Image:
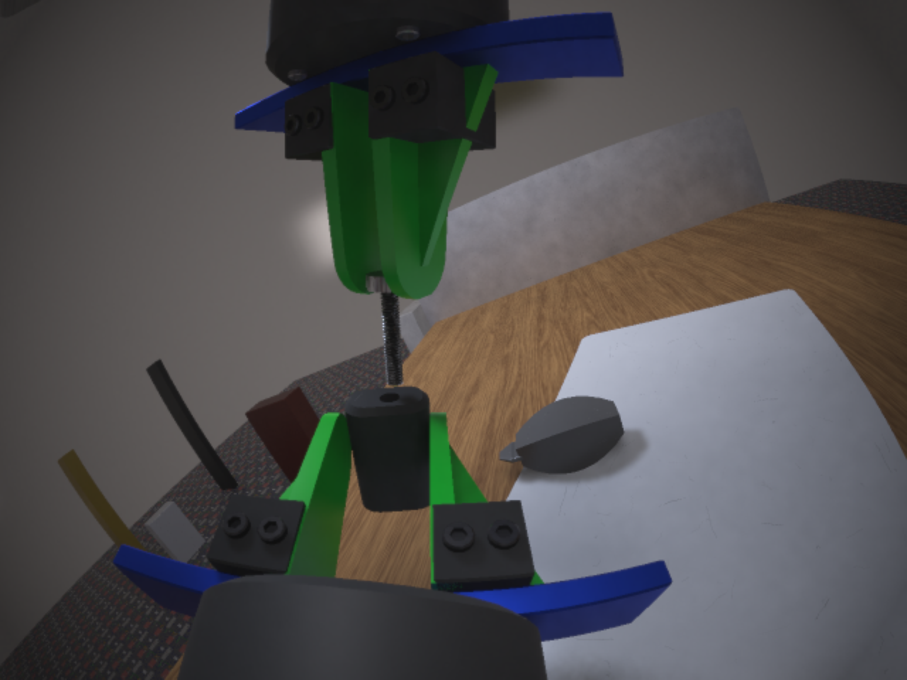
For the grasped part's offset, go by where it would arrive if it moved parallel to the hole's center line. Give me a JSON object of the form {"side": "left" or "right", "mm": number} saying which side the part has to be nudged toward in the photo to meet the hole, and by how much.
{"side": "left", "mm": 2}

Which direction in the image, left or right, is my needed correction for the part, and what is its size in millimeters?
Left, 2 mm

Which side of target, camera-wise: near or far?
Far.

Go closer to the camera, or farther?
Closer.
